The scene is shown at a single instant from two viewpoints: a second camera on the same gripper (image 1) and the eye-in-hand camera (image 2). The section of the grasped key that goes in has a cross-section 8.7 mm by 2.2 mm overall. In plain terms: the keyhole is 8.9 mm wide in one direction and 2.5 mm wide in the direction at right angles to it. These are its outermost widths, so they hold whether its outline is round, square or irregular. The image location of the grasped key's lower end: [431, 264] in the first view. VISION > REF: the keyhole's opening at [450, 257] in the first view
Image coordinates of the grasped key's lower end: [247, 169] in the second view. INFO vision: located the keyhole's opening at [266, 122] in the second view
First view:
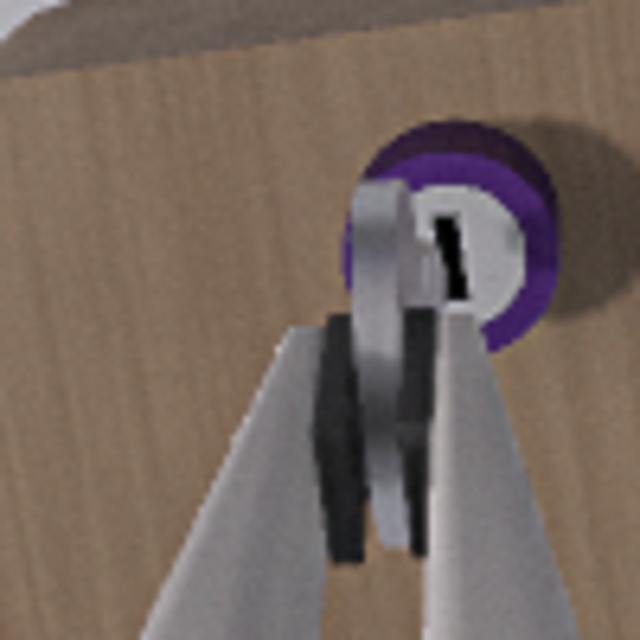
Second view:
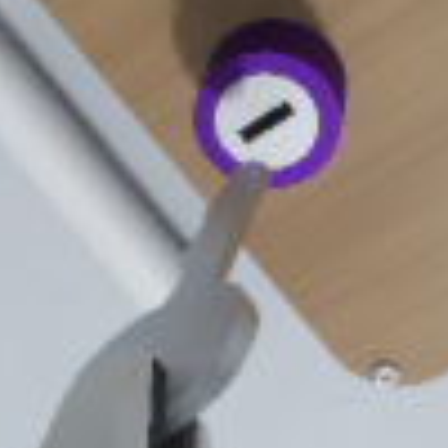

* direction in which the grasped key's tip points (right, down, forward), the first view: [0.07, -0.17, 0.98]
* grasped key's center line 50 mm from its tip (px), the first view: [393, 369]

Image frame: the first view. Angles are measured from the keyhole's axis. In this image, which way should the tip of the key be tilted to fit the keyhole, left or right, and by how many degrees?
Left, 2 degrees

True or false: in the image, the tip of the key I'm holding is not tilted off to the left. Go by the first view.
True

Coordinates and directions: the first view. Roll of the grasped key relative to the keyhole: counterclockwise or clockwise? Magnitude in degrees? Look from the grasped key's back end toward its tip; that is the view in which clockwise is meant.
clockwise, 3°
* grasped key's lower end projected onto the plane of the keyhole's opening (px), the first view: [436, 232]
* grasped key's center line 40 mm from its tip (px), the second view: [170, 337]
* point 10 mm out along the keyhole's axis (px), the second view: [259, 153]

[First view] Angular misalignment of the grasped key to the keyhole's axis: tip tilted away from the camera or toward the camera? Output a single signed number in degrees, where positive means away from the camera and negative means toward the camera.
8

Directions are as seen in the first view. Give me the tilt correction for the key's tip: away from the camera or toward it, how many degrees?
Toward the camera, 8°
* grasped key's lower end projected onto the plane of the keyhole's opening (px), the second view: [255, 137]

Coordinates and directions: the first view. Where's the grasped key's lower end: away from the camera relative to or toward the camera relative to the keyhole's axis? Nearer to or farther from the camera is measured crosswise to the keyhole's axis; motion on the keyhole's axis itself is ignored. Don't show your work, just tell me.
toward
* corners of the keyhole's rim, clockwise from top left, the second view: [236, 132], [286, 99], [297, 112], [246, 145]
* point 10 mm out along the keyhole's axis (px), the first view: [446, 289]

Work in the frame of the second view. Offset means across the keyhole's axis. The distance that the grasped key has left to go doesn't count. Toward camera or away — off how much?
2.7 mm away from the camera.

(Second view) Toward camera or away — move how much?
2.7 mm toward the camera.

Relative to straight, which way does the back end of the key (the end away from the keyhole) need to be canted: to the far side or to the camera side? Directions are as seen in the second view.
Camera side

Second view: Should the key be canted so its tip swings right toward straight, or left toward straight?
Left

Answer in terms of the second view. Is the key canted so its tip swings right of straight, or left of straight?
Right
